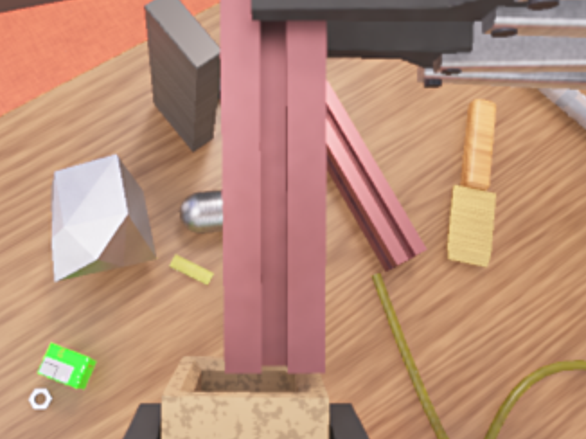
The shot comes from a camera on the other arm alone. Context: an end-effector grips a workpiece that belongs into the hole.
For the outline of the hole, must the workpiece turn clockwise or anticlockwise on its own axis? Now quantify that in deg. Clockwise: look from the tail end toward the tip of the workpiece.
0°

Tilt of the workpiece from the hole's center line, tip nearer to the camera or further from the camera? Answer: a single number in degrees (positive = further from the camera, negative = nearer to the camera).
0

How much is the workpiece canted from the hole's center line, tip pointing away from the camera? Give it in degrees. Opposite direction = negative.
0

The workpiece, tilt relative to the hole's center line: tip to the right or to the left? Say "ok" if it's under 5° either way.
ok

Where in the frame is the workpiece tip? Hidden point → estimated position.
(273, 360)

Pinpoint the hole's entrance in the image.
(246, 374)

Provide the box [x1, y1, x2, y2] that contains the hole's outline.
[190, 361, 300, 390]

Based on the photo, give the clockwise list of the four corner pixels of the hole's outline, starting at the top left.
(201, 361), (294, 362), (300, 390), (190, 388)

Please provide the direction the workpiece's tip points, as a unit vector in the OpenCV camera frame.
[0.01, 1.00, 0.08]

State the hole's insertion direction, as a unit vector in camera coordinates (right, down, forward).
[0.00, 1.00, 0.08]

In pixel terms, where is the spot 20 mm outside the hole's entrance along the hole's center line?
(247, 282)

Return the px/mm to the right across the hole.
4.6

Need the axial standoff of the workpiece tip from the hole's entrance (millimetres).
3.2 mm

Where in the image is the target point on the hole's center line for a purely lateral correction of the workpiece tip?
(246, 360)

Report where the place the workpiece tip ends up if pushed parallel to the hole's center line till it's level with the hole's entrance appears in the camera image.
(273, 375)
